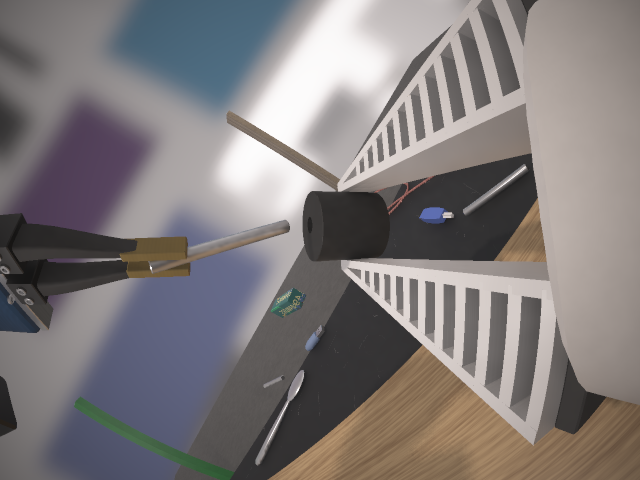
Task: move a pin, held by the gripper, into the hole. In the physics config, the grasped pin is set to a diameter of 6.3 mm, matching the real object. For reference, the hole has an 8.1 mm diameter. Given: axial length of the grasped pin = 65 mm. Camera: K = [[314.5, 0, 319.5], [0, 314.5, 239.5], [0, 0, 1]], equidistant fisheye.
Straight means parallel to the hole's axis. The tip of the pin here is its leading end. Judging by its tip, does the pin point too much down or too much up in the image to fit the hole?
up
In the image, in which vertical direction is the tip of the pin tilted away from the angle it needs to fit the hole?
Up
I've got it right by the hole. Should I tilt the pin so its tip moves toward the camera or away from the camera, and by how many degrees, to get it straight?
Tip toward the camera, 14°
